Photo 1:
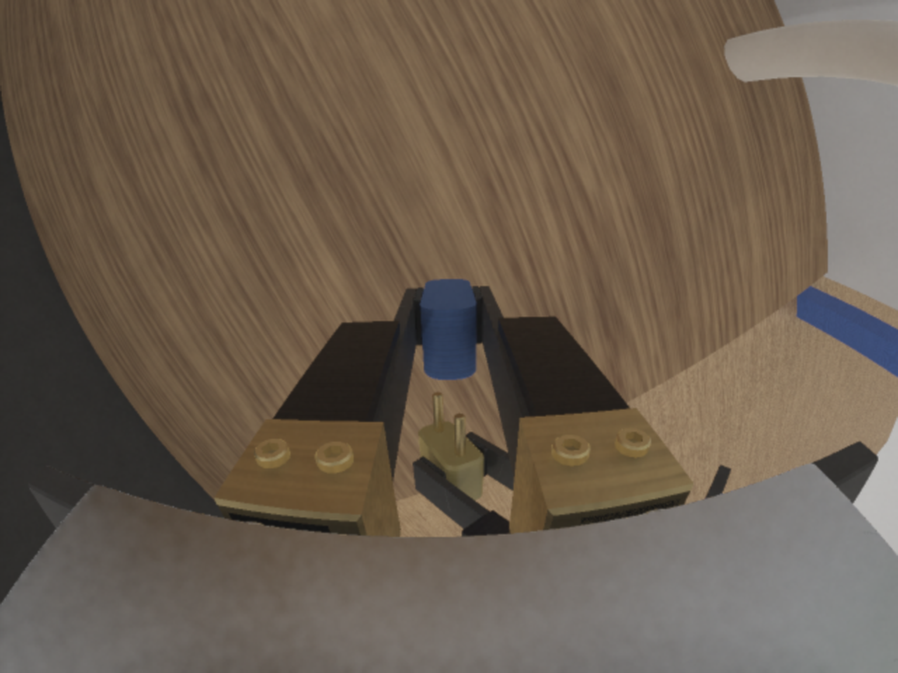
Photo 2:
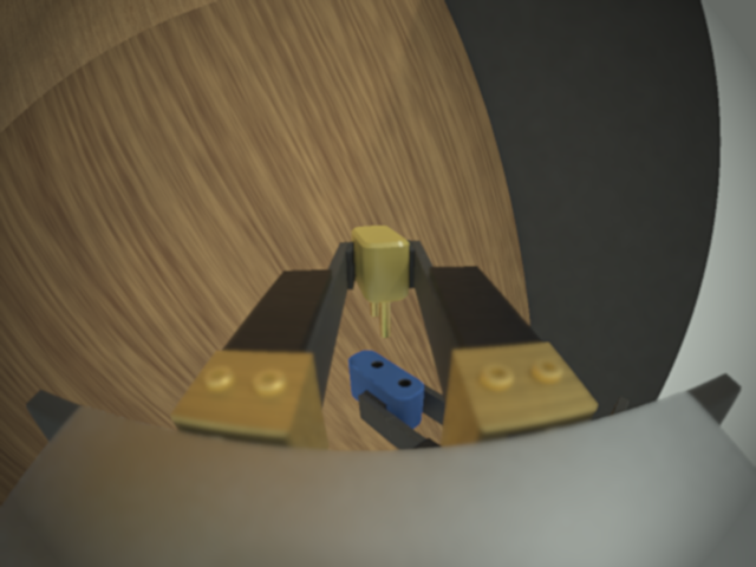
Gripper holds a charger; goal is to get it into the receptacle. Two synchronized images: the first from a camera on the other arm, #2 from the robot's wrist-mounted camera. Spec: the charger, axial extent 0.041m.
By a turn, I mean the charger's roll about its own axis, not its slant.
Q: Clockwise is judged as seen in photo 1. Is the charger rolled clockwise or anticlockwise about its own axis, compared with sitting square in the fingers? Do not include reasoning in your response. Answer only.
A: clockwise
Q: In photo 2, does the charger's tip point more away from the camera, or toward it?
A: away
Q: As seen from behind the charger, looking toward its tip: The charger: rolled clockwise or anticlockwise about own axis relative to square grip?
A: anticlockwise
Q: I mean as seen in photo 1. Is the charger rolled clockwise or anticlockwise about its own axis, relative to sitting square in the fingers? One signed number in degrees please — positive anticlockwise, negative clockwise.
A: -14
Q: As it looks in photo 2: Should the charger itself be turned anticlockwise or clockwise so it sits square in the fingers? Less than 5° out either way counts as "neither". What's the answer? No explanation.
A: clockwise
